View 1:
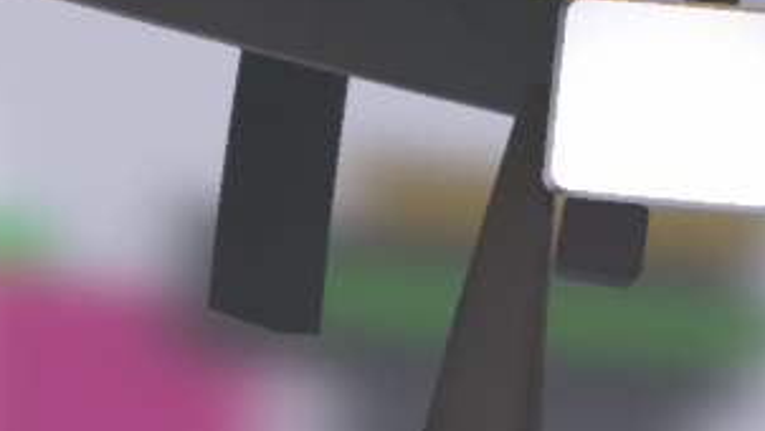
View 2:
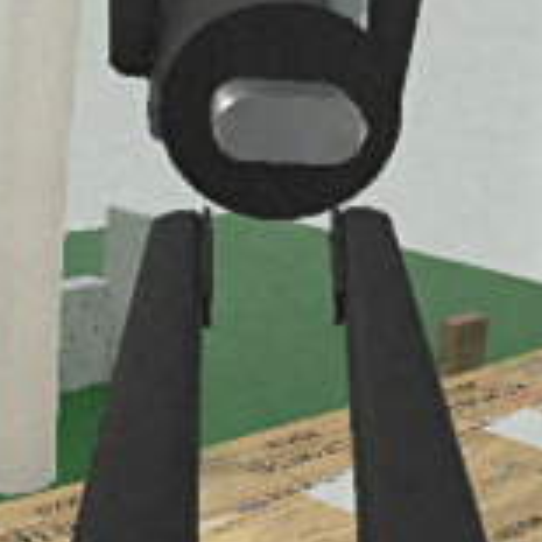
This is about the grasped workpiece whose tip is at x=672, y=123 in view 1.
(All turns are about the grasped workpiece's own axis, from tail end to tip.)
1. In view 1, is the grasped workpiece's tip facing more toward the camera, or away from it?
away
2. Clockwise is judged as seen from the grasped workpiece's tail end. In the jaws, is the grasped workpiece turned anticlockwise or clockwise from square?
clockwise
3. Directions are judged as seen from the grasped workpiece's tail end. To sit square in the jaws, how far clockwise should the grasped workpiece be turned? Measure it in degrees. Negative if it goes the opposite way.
-6
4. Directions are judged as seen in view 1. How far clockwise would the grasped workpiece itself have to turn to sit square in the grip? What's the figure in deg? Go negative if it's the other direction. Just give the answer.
-6
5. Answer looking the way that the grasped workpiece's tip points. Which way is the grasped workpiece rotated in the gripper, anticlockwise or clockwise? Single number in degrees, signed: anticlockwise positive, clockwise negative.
-6
